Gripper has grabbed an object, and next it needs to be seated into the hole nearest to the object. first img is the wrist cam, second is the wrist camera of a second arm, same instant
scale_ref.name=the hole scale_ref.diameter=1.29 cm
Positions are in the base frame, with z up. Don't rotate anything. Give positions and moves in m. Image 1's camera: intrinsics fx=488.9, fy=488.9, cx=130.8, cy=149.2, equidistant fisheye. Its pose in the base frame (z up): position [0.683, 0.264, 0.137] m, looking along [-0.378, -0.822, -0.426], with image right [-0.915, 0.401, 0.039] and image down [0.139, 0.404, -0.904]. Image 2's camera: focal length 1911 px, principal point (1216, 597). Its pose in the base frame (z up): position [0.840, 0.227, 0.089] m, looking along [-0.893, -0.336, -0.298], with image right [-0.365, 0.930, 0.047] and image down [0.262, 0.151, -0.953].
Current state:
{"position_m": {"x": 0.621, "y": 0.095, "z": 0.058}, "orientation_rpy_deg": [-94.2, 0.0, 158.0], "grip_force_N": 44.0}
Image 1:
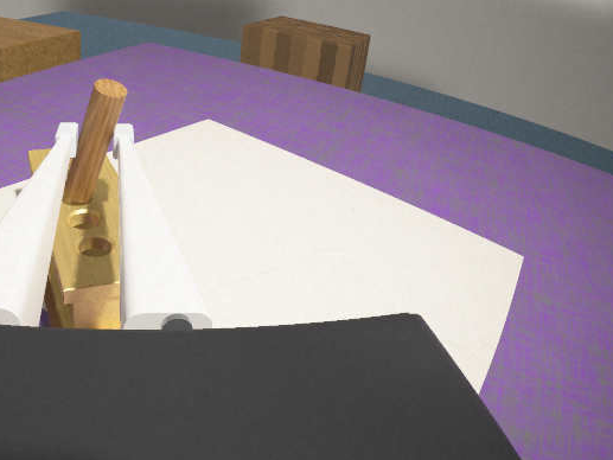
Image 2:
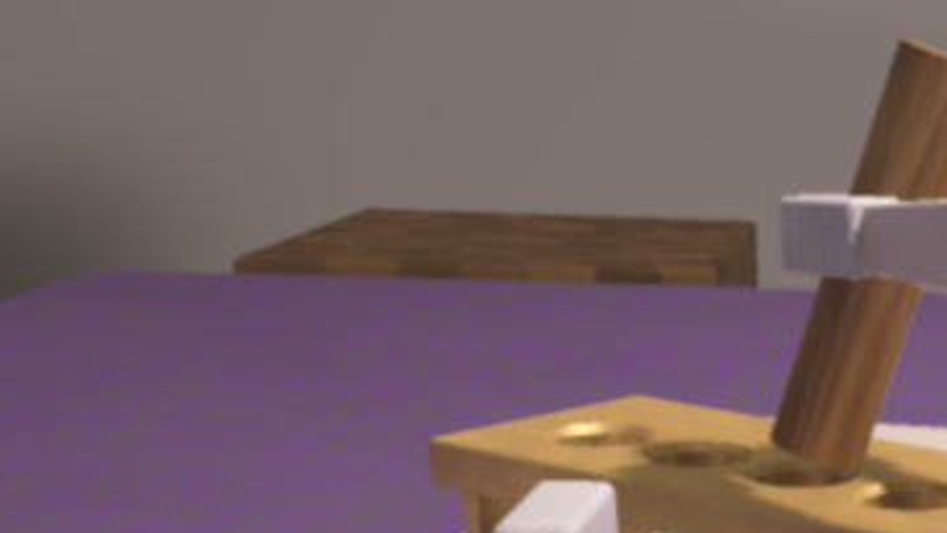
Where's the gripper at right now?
{"x": 0.621, "y": 0.095, "z": 0.058}
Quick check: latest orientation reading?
[-94.2, 0.0, 158.0]
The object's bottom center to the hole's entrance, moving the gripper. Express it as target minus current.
{"x": 0.000, "y": -0.002, "z": -0.003}
